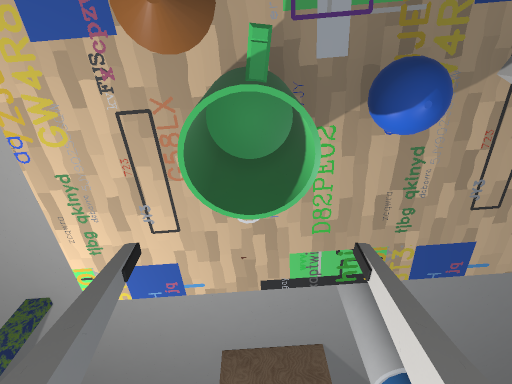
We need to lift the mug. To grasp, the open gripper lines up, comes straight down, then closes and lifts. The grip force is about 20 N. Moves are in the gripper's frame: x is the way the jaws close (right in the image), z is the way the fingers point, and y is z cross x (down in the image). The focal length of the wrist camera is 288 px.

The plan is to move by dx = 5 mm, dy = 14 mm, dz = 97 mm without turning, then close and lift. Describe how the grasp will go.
It slips out as the fingers close.

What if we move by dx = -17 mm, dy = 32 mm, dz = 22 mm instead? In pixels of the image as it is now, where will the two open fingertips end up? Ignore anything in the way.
[133, 266] and [302, 266]

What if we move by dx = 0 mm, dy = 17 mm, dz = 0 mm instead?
[146, 275] and [346, 275]

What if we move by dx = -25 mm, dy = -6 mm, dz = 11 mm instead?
[92, 222] and [297, 222]

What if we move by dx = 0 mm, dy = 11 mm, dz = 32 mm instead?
[162, 225] and [332, 226]

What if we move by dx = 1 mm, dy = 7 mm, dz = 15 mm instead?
[155, 238] and [344, 238]

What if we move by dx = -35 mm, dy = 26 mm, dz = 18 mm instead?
[94, 264] and [271, 263]
